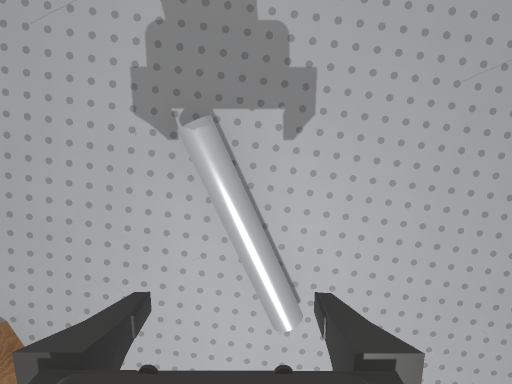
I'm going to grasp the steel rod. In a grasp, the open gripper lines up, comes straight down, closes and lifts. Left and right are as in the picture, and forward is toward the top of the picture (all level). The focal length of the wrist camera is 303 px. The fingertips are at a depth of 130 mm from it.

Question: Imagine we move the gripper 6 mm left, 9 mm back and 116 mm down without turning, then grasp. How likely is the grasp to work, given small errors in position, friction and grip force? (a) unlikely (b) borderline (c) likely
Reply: b

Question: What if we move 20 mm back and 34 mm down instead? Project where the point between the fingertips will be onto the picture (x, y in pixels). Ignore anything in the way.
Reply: [237, 300]

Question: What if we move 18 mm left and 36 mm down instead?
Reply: [204, 265]
